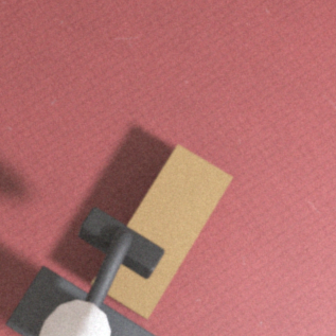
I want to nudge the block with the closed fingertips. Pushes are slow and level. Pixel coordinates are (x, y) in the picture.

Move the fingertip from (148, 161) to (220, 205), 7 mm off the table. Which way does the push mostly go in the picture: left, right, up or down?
right

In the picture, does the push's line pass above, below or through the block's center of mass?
Above it

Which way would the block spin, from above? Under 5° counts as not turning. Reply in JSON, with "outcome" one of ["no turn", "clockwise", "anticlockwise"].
{"outcome": "clockwise"}
